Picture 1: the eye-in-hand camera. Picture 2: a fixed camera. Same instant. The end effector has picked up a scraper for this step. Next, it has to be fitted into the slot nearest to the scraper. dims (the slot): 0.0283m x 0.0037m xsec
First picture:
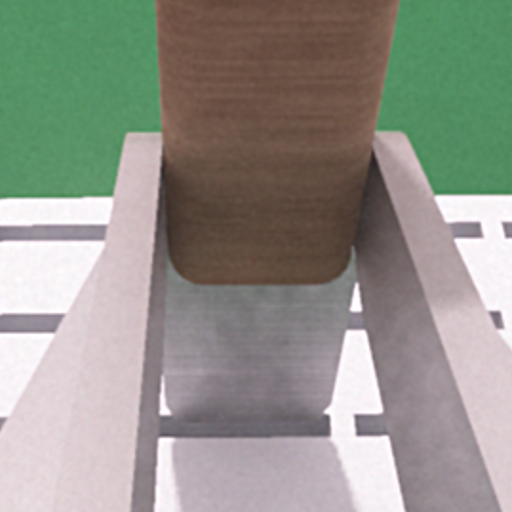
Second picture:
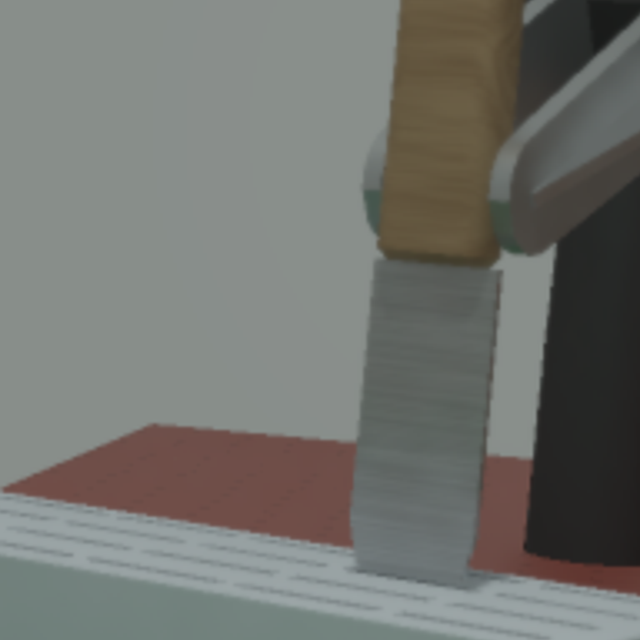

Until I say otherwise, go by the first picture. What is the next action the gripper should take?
It's lined up and straight, so push it straight in.
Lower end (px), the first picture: (246, 419)
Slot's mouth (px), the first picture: (244, 425)
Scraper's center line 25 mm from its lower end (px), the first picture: (251, 351)
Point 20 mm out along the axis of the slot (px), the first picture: (248, 373)
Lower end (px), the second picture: (409, 572)
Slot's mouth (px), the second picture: (410, 579)
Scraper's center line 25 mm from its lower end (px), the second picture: (421, 434)
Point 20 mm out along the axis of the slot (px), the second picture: (421, 469)
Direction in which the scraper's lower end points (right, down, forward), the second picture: [-0.09, 0.99, -0.04]
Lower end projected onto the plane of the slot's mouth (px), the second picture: (408, 579)
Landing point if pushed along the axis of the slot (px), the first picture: (246, 423)
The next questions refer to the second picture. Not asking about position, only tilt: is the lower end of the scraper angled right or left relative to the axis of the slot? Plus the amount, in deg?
0 degrees
